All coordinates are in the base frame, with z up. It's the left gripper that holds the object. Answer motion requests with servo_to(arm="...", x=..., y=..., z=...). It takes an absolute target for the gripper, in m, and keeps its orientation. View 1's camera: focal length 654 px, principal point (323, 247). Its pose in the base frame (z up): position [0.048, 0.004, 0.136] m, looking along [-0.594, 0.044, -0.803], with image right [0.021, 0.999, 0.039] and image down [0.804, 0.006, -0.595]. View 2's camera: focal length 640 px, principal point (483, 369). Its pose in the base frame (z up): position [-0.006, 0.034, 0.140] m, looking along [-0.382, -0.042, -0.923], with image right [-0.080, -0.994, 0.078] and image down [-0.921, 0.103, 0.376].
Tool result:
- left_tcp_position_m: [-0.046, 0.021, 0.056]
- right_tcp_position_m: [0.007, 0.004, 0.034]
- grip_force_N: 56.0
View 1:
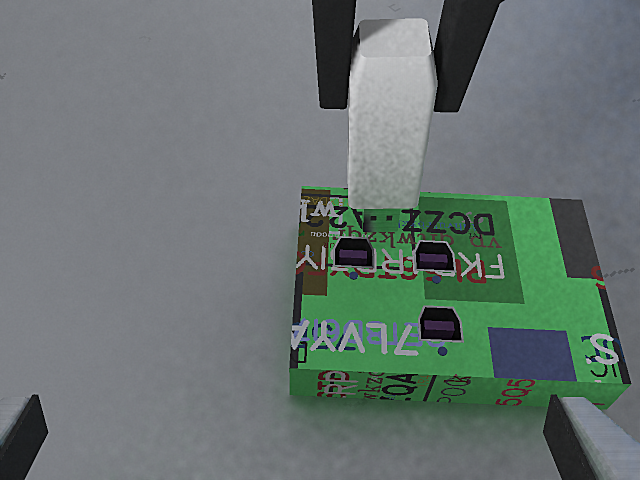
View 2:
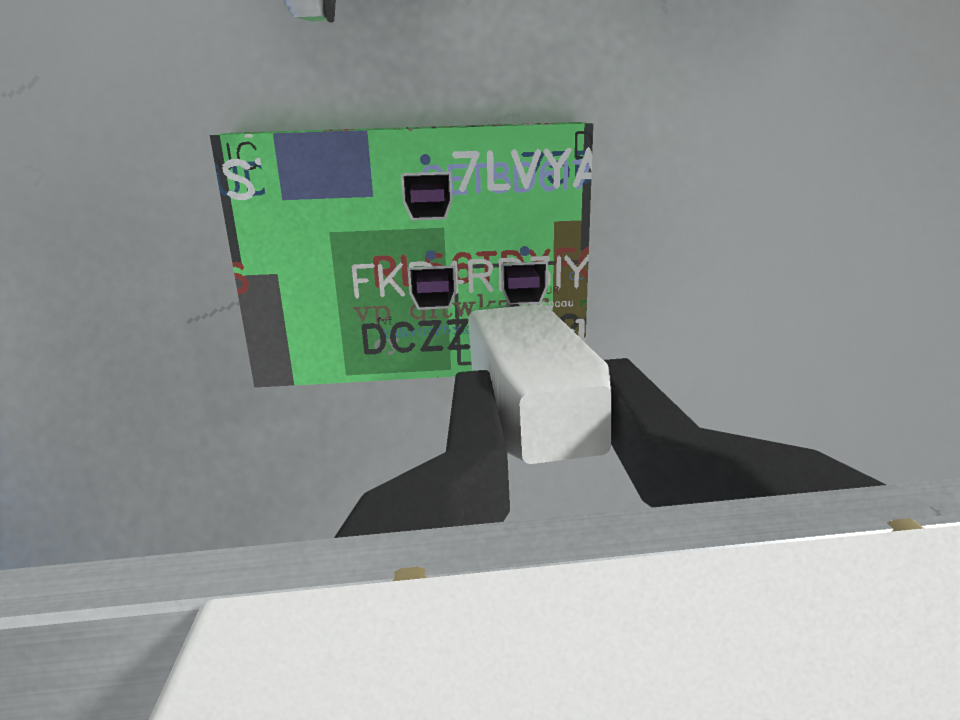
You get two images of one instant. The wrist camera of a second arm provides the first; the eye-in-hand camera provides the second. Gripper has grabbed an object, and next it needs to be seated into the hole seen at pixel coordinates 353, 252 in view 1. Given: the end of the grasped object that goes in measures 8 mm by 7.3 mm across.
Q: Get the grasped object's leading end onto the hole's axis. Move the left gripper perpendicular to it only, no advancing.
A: servo_to(arm="left", x=-0.039, y=0.015, z=0.056)
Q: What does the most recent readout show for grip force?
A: 56.0 N
